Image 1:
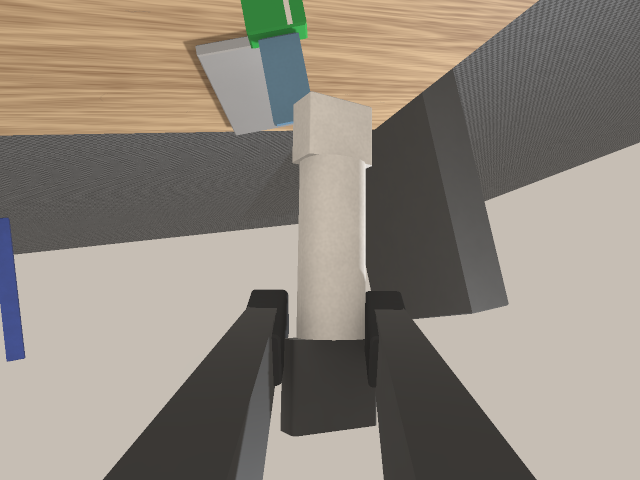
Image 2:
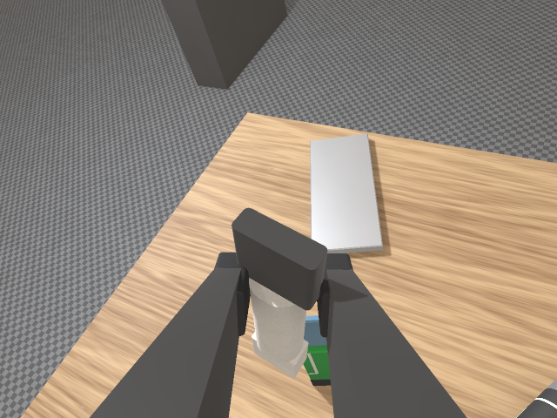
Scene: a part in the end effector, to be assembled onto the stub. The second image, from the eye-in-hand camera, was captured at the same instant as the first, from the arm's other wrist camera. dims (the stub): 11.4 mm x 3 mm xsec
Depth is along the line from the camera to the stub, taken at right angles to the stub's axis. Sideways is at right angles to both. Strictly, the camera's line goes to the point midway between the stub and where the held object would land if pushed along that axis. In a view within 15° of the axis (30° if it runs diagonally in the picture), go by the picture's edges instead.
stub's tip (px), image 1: [294, 122]
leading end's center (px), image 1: [333, 105]
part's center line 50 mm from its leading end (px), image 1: [330, 314]
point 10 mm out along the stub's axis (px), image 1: [301, 156]
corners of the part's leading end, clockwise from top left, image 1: [292, 104], [310, 90], [373, 106], [352, 118]
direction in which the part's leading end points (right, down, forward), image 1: [0.01, -0.99, 0.13]
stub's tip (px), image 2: [307, 318]
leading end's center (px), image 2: [280, 355]
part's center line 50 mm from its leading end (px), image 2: [279, 289]
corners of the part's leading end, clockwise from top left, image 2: [266, 332], [307, 357], [294, 379], [253, 352]
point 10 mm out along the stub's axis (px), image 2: [303, 307]
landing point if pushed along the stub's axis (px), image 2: [282, 358]
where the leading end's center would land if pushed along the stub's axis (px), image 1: [330, 91]
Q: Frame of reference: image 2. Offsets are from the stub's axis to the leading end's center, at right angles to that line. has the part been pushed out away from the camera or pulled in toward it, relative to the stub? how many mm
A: pulled in toward the camera, 9.6 mm
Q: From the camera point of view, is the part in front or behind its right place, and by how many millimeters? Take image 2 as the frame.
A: In front, 9.6 mm
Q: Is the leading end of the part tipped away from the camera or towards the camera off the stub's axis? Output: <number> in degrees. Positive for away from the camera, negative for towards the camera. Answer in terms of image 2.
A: 5
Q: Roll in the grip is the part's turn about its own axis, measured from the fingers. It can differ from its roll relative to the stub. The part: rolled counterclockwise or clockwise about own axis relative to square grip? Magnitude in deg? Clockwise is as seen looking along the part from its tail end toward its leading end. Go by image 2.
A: clockwise, 32 degrees
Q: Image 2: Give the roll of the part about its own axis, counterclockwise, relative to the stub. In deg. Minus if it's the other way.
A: -32
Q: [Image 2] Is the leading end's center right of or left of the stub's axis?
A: left
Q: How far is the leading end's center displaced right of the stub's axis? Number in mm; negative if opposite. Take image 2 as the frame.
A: -15.0
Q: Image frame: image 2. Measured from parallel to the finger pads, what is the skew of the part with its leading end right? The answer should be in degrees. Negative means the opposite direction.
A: 0
